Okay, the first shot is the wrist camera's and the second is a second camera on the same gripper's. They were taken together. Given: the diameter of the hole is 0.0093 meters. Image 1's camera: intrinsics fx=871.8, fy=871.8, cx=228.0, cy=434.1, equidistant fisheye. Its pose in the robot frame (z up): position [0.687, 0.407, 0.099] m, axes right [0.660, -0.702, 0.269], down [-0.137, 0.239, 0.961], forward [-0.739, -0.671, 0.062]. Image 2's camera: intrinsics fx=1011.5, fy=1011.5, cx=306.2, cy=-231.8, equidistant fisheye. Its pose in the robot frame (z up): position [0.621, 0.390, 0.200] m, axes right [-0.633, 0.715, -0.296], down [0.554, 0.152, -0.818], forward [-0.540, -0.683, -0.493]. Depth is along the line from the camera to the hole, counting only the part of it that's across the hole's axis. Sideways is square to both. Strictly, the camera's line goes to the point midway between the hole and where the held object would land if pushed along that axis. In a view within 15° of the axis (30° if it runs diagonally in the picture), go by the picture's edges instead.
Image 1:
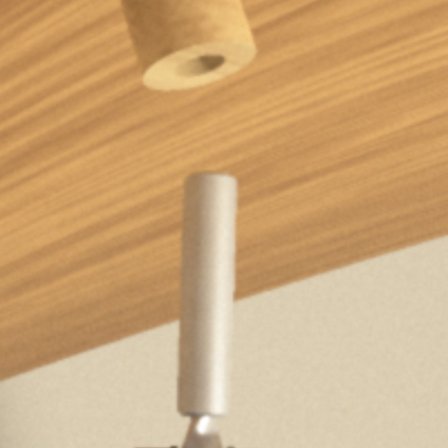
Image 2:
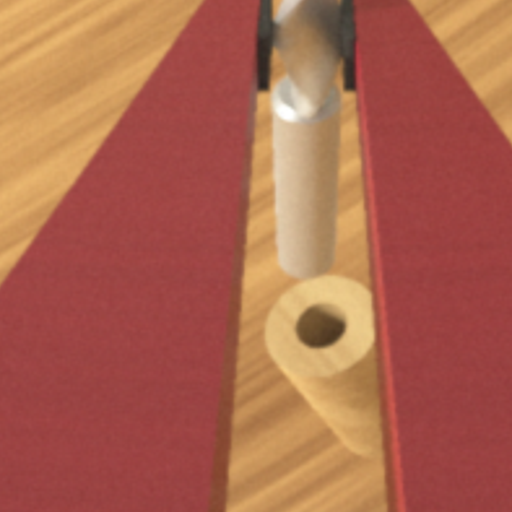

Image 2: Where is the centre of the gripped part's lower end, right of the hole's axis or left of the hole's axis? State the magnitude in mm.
right, 4.0 mm

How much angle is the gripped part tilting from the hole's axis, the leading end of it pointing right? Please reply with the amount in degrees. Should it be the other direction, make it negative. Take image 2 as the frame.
-15

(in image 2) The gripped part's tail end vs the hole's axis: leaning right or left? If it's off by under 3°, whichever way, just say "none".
right

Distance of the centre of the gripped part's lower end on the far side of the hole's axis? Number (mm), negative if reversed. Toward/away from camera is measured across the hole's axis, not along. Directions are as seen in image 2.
0.5

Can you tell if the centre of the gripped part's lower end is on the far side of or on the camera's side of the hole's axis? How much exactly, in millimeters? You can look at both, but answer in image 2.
far side, 0.5 mm

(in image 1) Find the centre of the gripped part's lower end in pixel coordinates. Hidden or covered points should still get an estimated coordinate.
(210, 175)

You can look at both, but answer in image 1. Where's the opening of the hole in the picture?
(199, 66)

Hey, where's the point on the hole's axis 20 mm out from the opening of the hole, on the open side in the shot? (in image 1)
(230, 171)

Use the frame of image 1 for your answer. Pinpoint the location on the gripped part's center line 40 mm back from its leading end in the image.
(203, 408)

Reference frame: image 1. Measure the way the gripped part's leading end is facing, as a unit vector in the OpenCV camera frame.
[0.03, -1.00, -0.06]

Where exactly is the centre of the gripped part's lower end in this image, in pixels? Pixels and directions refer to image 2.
(306, 258)

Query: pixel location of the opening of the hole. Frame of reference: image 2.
(321, 325)

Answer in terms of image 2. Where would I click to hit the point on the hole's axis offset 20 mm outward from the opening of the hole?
(284, 271)

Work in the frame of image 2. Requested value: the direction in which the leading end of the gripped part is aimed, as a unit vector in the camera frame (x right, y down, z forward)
[0.00, 0.86, 0.51]

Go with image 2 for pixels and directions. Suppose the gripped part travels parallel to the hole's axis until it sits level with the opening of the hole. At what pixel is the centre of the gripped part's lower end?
(339, 311)

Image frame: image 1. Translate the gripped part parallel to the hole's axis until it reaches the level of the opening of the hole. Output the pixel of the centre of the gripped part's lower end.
(181, 75)

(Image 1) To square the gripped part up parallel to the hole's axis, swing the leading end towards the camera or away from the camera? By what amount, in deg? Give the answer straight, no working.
towards, 1°
